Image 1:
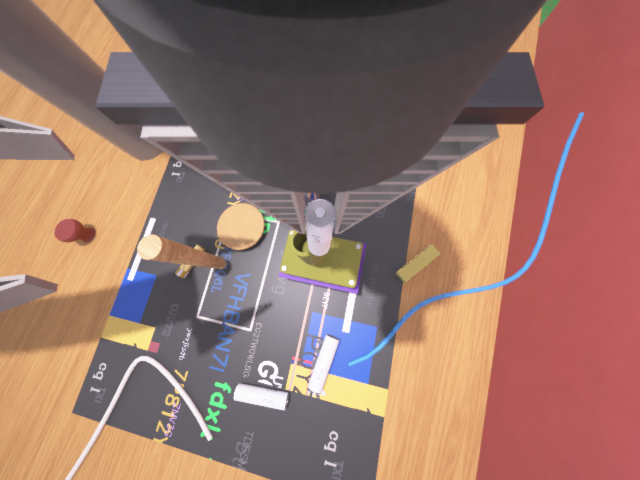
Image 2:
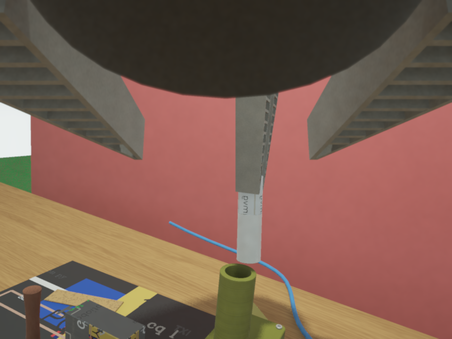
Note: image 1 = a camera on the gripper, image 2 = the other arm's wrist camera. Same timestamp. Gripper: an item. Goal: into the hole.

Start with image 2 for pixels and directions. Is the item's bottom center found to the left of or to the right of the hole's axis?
right
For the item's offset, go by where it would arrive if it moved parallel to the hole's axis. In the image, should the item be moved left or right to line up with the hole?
Left
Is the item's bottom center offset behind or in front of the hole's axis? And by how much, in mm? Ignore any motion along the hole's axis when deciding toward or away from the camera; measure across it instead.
behind, 12.8 mm
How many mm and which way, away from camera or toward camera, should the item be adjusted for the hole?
12.8 mm toward the camera.
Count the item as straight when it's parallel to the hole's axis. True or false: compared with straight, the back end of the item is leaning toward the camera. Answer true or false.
false
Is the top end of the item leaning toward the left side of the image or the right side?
Left side
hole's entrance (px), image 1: (303, 241)
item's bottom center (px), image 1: (319, 245)
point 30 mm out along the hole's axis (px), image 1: (297, 232)
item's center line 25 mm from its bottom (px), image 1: (319, 235)
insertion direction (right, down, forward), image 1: [0.08, 0.22, 0.97]
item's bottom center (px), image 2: (248, 259)
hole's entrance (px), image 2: (238, 271)
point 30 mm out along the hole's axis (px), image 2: (242, 232)
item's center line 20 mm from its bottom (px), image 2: (249, 234)
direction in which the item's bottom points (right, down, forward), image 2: [-0.02, 1.00, 0.08]
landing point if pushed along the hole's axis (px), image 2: (248, 264)
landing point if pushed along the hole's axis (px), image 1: (319, 246)
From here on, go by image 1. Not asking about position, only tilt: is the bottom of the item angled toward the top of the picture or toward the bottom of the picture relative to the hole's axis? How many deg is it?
down, 5 degrees
